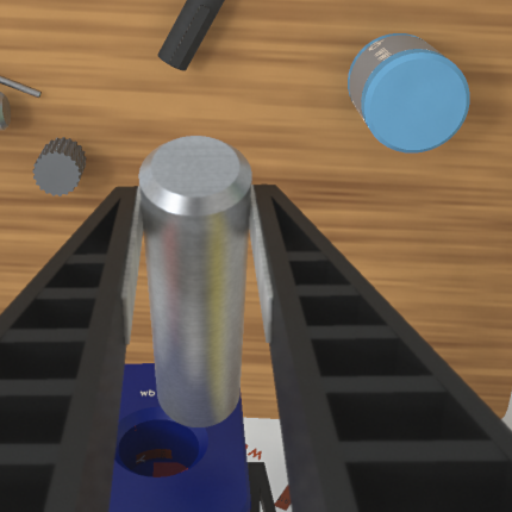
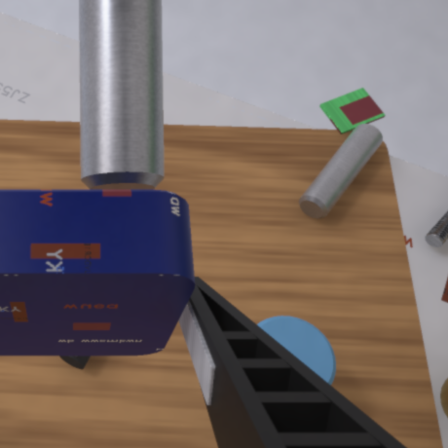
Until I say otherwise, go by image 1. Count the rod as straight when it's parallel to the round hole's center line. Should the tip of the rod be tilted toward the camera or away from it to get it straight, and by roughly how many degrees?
Toward the camera, 21°
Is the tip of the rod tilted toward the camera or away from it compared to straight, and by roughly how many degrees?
Away from the camera, 21°
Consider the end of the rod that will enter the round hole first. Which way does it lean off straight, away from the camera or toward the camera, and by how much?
Away from the camera, 21°
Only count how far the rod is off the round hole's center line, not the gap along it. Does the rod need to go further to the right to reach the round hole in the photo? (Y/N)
N
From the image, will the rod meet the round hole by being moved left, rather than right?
Yes
